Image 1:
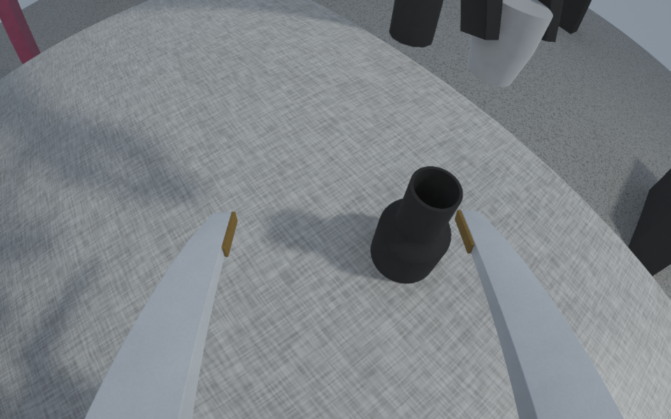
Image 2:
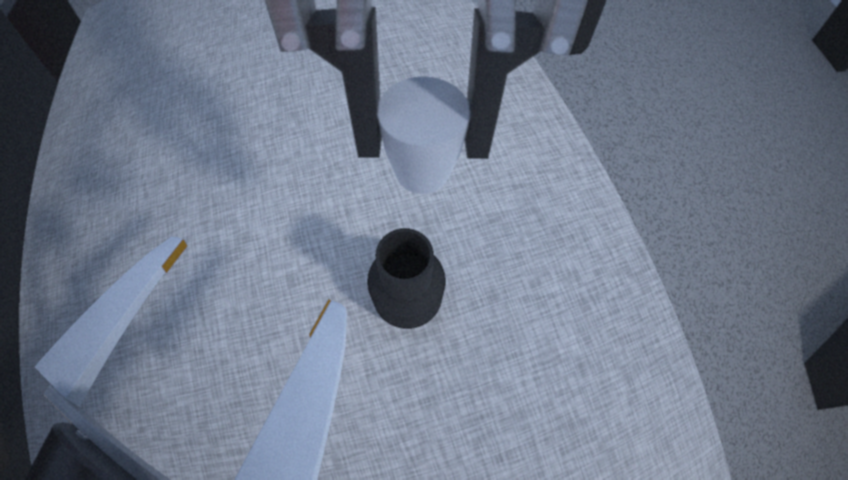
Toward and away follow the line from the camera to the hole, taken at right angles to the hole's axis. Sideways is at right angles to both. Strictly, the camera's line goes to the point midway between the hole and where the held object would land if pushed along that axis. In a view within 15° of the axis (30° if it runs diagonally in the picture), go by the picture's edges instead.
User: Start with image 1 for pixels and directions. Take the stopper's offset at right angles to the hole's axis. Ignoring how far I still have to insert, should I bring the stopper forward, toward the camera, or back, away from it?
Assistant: I should bring it forward.
